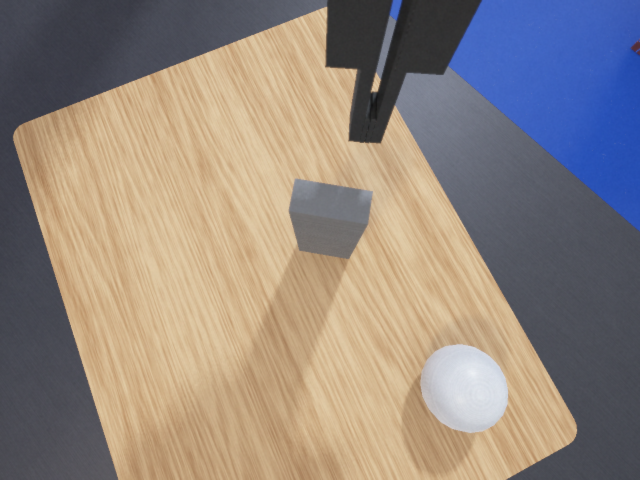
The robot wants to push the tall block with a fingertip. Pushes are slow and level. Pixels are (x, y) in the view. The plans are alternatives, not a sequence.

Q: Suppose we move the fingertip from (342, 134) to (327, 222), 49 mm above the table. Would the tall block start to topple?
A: Yes.

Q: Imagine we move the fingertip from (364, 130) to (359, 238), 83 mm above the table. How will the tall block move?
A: It starts to tip over.
